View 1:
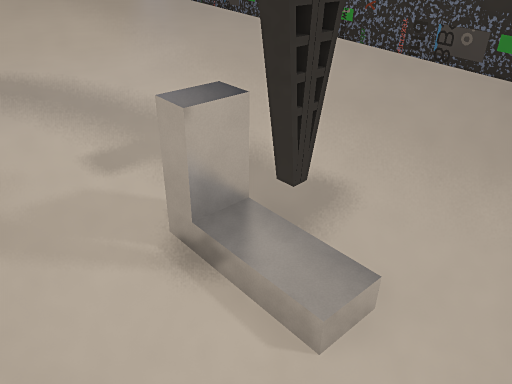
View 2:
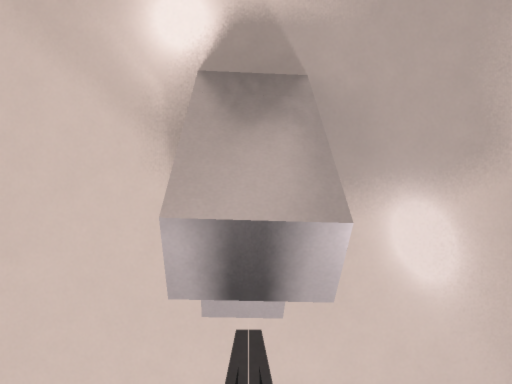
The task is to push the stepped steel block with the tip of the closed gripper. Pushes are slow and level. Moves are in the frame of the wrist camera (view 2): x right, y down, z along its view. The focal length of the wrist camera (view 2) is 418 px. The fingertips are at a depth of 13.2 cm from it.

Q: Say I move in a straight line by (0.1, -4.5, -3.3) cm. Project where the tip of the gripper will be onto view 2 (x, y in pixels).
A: (250, 196)

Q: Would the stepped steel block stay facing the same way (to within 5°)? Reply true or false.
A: true

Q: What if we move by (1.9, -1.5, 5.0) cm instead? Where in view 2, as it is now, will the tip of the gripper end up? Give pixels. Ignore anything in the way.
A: (293, 262)

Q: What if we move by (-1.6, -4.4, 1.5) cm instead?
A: (205, 198)
